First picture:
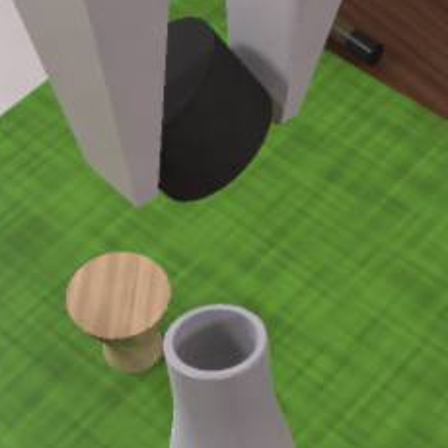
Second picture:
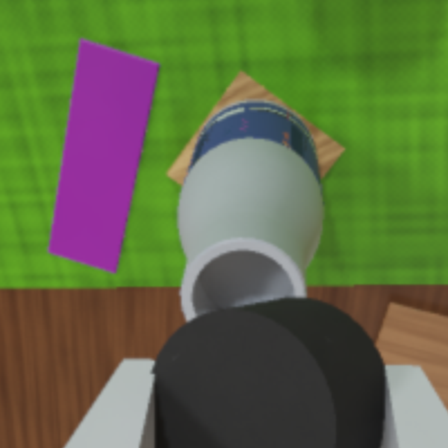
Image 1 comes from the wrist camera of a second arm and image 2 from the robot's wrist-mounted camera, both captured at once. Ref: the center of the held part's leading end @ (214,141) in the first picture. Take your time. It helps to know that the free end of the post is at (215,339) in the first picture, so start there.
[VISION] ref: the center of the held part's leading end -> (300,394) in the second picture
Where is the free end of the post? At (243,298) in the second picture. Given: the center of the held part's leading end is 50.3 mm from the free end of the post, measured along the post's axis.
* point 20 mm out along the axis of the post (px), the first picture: (206,280)
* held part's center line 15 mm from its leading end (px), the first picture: (170,97)
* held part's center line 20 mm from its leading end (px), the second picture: (237,418)
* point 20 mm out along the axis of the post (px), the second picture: (239,340)
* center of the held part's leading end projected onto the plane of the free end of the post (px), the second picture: (296,276)
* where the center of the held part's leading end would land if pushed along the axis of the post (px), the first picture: (234,307)

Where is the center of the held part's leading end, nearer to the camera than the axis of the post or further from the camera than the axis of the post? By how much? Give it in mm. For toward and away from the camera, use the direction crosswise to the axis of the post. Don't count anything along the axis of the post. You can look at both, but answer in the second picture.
nearer, 5.3 mm

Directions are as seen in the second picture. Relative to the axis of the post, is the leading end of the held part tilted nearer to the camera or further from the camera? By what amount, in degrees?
further, 17 degrees

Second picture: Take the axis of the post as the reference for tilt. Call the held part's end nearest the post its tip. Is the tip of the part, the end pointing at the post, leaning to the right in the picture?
Yes
